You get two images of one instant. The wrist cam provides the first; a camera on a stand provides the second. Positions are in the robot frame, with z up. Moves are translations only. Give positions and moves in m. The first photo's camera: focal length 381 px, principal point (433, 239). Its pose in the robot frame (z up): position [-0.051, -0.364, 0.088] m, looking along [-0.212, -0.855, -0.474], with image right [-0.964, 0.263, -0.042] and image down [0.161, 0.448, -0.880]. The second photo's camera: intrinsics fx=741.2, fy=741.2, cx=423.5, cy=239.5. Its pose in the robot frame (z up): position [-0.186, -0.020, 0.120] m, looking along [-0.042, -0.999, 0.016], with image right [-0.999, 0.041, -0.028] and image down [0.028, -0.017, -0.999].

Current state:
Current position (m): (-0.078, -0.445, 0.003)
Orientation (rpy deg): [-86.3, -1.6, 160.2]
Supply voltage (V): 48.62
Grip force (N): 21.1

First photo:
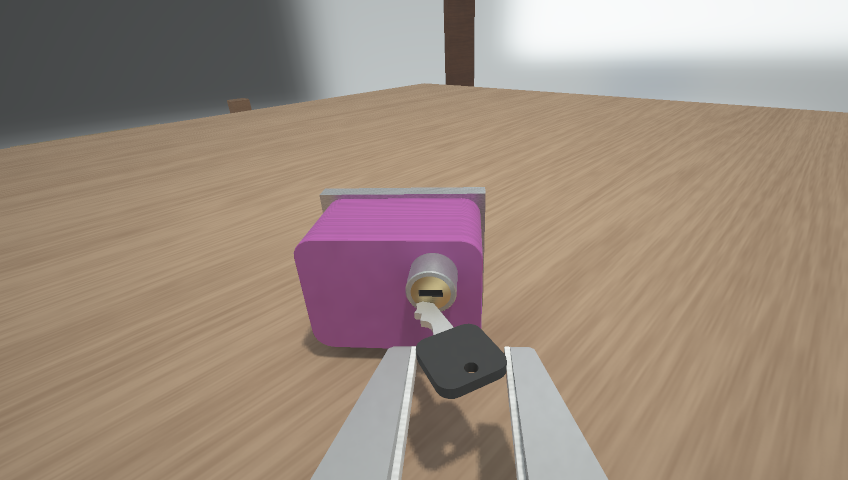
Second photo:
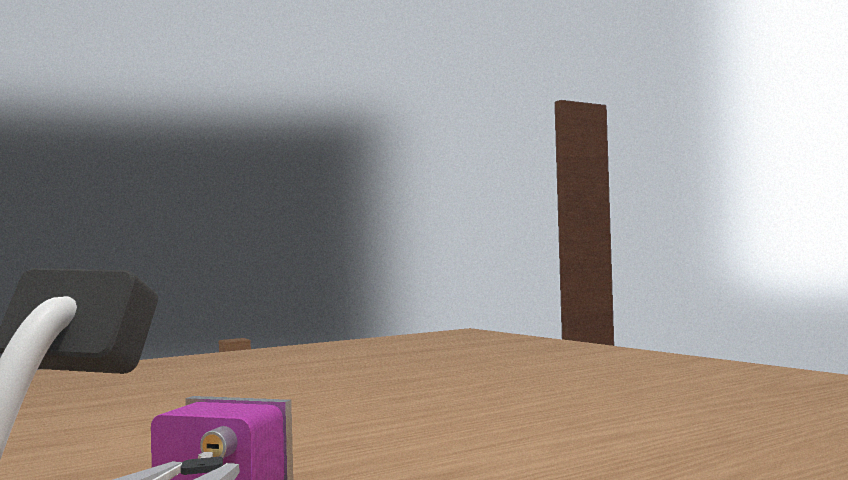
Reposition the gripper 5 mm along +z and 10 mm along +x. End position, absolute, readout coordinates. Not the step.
(-0.068, -0.445, 0.008)
